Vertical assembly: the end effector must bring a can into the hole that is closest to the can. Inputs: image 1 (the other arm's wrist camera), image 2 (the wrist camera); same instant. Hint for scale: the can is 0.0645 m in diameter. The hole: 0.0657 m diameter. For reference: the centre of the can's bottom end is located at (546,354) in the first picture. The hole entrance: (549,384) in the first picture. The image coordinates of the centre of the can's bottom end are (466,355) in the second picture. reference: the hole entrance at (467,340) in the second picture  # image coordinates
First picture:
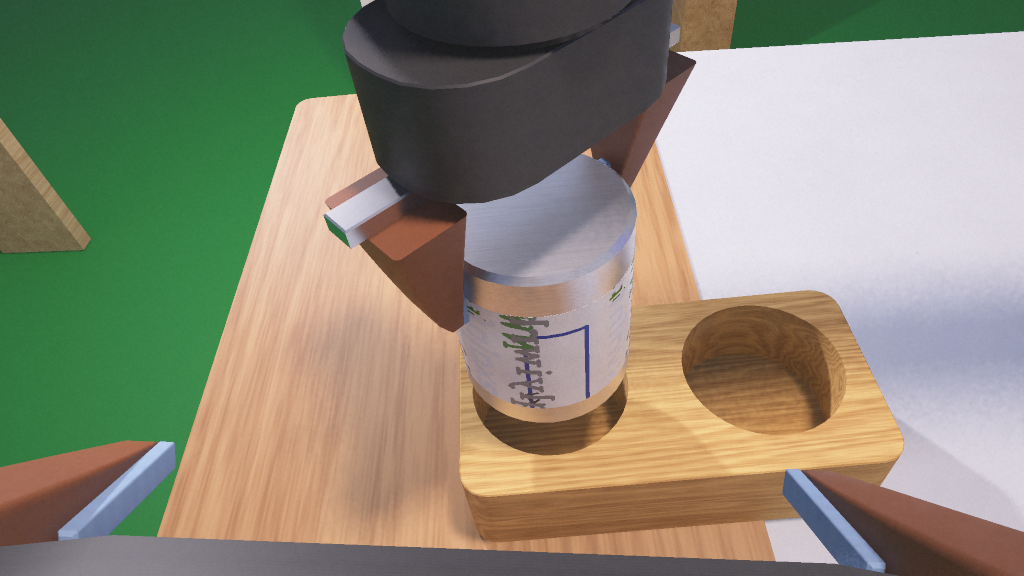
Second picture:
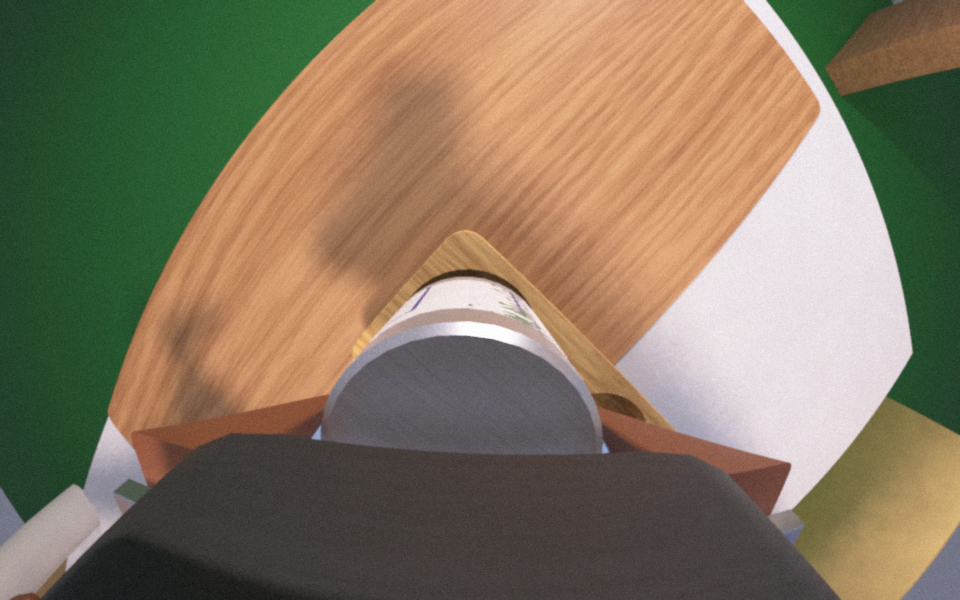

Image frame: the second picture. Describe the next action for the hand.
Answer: It's lined up and straight, so push it straight in.
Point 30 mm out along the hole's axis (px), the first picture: (545,341)
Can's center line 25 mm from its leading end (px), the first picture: (542,314)
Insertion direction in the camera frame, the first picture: [0.09, 0.67, 0.73]
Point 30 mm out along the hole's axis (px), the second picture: (466,362)
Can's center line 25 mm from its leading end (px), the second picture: (464,378)
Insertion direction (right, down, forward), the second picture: [-0.02, -0.20, 0.98]
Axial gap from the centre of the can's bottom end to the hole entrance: 21.9 mm
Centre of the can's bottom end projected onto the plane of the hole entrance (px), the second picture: (466,340)
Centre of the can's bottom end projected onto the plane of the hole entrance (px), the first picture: (549,385)

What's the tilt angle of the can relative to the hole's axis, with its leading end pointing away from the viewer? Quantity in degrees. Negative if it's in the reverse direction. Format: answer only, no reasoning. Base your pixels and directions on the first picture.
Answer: 0.1

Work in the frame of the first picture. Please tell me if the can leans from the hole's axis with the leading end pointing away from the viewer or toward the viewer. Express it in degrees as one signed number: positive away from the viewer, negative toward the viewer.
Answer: 0.1

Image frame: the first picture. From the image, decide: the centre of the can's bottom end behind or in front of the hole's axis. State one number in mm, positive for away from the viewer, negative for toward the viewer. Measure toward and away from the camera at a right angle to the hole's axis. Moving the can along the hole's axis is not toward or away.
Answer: -0.2
